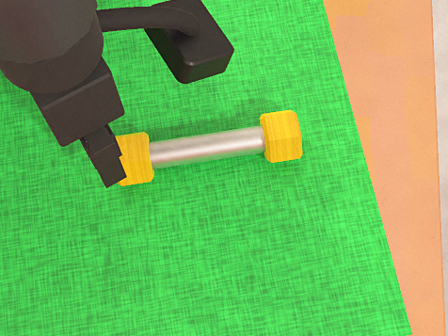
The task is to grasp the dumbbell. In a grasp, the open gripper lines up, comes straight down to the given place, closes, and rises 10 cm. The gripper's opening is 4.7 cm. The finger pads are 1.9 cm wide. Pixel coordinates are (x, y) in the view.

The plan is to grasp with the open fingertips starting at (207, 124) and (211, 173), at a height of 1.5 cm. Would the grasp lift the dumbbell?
Yes.
